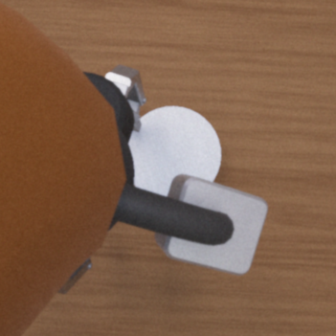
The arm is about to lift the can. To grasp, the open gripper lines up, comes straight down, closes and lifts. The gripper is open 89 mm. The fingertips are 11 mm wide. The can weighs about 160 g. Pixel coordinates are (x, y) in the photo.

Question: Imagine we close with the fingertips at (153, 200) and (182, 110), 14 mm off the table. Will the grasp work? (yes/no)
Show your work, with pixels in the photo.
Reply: Way in: clear.
The fingers overlap it by 21 mm from their tips.
Width at the pads: 84 mm
Once gripped, the pads press on it head-on.
Weight: about 160 g
Center of mass: (173, 156), 5 mm horizontally from the middle of where it's gripped
The pads can hold that.
Answer: yes
